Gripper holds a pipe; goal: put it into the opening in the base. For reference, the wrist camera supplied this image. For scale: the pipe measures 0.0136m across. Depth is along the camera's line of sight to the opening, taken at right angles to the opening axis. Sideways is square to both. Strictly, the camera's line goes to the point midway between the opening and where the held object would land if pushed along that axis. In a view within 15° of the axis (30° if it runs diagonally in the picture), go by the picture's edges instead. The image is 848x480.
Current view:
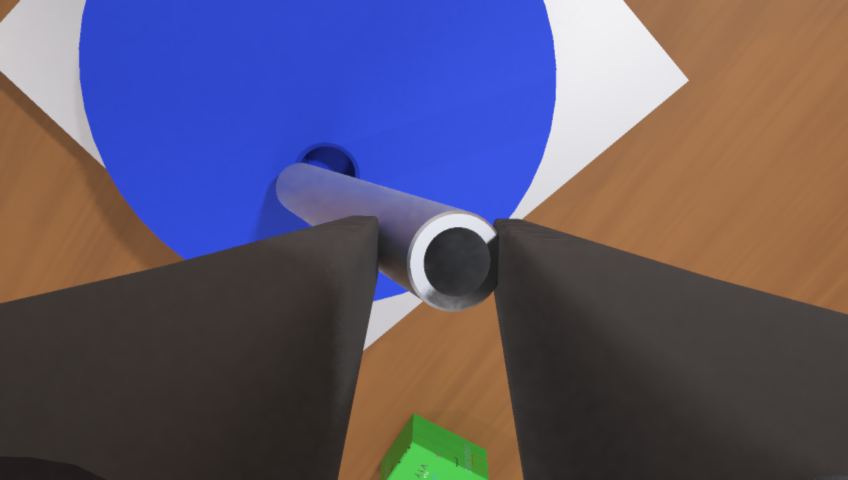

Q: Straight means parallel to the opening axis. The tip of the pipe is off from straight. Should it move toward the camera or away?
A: toward

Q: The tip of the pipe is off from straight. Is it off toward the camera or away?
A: away

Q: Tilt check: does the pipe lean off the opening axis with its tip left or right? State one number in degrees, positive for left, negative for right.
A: 10

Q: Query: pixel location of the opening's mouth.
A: (326, 175)

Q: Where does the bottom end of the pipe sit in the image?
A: (300, 188)

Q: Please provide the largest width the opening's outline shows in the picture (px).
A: 58

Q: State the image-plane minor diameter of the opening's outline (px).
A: 54

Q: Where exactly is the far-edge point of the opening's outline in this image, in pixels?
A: (315, 200)

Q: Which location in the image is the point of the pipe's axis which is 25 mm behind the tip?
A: (316, 195)

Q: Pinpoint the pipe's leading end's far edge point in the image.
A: (292, 211)

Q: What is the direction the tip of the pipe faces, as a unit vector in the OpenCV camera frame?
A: [-0.28, -0.13, 0.95]

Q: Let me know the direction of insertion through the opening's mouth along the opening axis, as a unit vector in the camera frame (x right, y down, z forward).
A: [0.02, -0.36, 0.93]

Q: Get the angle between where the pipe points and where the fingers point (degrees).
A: 18

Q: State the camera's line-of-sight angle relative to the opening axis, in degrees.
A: 18

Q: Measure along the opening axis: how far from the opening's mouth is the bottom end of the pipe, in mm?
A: 11.8 mm

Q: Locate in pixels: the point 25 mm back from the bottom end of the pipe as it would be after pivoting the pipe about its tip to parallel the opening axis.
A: (286, 219)

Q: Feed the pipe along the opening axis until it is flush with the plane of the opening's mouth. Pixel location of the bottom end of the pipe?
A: (306, 175)
